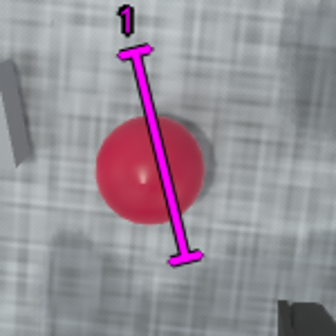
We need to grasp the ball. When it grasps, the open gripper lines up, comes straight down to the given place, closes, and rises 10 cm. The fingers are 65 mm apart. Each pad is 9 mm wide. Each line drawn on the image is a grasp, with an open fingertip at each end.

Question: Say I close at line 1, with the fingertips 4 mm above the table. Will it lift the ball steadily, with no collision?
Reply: Yes
